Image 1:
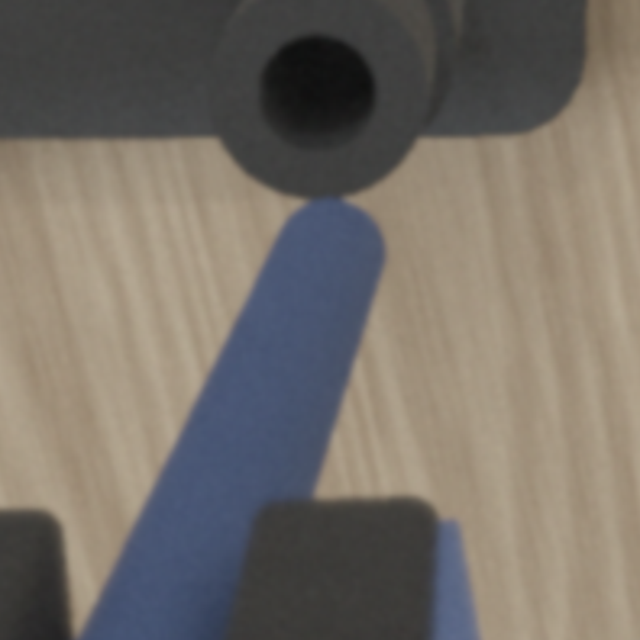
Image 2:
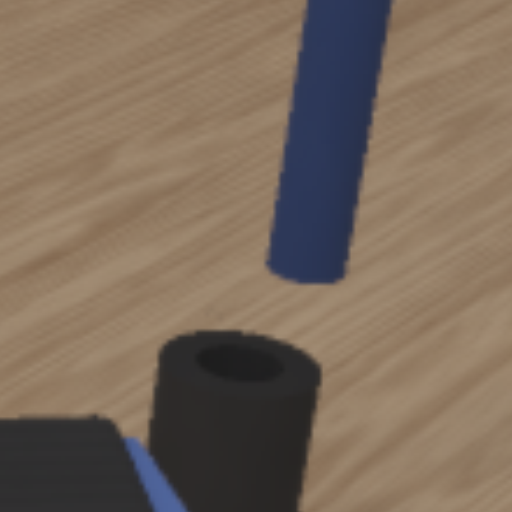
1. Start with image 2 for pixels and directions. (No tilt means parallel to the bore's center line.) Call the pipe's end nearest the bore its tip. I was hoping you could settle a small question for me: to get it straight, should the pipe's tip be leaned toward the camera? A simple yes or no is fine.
Yes
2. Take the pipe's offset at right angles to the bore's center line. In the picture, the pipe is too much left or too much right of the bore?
Too much right
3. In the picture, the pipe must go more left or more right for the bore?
More left
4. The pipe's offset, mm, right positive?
5.8 mm
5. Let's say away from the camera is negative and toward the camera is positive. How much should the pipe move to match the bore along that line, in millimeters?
+10.5 mm
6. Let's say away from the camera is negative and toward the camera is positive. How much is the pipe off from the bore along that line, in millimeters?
-10.5 mm
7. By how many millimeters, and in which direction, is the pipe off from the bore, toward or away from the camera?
10.5 mm away from the camera
